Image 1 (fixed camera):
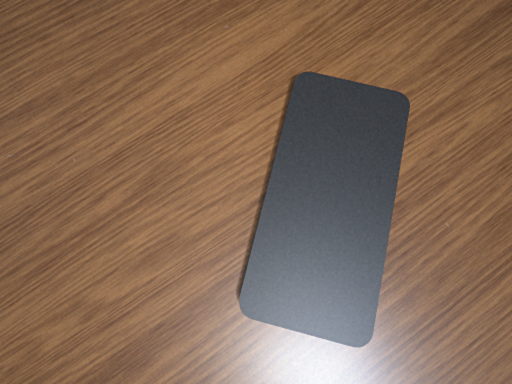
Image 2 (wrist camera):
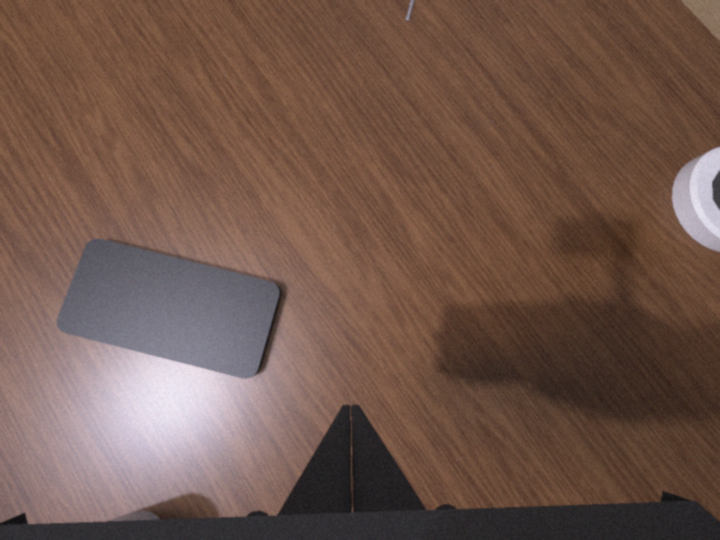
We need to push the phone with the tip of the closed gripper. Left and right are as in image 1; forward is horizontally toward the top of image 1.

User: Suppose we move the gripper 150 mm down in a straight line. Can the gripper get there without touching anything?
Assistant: Yes.
